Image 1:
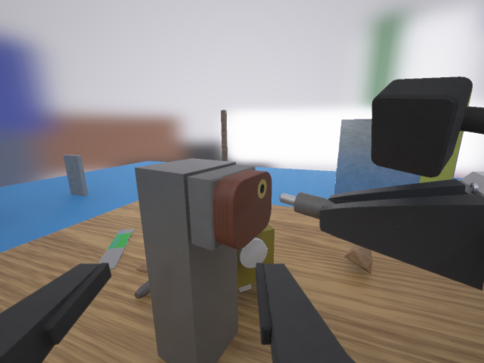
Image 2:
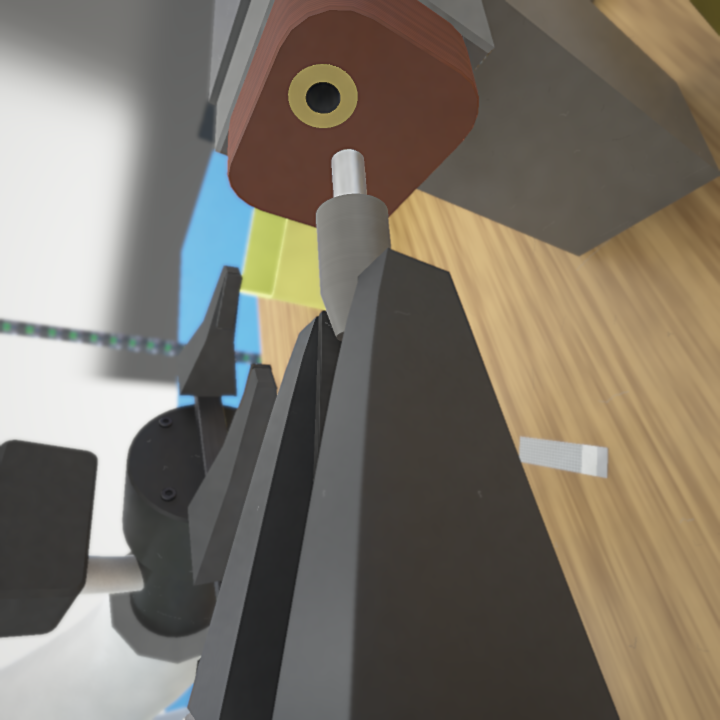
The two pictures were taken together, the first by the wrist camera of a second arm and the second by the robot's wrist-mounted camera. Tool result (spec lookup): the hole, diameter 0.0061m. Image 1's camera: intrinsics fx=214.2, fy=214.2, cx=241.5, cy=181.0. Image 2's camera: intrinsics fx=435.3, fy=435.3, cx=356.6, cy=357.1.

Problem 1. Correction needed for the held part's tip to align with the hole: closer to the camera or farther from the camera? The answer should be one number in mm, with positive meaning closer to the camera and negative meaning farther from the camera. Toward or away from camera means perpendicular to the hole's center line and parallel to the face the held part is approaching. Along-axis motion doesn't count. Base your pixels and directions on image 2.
1.6
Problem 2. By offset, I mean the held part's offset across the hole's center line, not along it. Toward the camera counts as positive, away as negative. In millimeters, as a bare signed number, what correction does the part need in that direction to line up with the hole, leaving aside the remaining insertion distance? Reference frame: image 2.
1.6
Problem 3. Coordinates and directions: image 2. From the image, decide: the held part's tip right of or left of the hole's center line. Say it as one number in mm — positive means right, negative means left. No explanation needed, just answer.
3.3
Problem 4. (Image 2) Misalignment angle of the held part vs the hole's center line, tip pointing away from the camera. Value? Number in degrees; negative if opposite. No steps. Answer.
-7
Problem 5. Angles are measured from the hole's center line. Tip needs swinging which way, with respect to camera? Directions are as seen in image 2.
Away from the camera.
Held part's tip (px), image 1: (280, 197)
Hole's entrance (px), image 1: (262, 188)
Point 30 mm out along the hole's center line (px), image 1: (311, 196)
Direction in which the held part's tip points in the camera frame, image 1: [-0.79, -0.20, 0.58]
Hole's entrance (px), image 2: (323, 98)
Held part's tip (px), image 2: (347, 156)
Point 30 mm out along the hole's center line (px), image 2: (332, 241)
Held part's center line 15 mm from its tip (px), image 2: (353, 237)
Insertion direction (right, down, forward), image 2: [-0.08, -0.93, 0.36]
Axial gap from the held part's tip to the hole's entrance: 12.1 mm
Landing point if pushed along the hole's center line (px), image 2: (342, 104)
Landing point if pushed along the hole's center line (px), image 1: (262, 194)
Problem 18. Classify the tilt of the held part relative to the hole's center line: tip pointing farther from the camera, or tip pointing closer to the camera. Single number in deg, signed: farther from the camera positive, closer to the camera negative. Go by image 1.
5
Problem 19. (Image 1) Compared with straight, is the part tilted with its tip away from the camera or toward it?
It's tilted with its tip away from the camera.
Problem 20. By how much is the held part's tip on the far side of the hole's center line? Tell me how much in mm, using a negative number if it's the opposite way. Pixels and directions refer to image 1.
1.6
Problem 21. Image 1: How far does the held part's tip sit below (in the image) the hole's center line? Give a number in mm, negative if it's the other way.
3.4
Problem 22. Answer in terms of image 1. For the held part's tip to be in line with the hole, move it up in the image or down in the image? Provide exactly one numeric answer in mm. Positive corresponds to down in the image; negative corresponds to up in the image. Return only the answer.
-3.4
